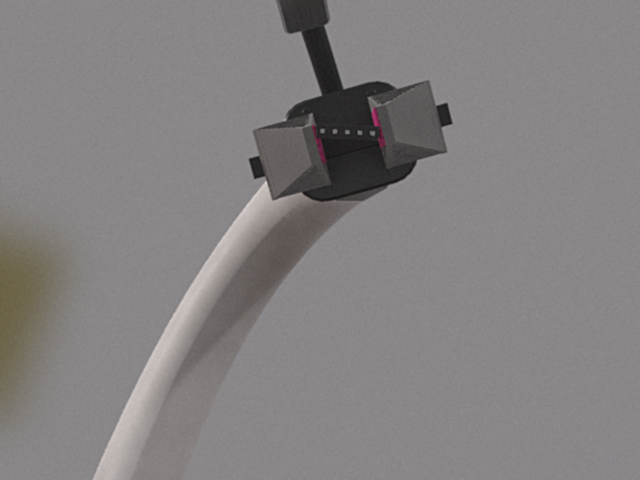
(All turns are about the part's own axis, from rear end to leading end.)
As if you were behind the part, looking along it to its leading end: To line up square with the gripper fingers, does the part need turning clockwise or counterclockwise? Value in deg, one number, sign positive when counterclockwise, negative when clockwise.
-18

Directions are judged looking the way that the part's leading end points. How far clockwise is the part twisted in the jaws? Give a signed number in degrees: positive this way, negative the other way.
-18
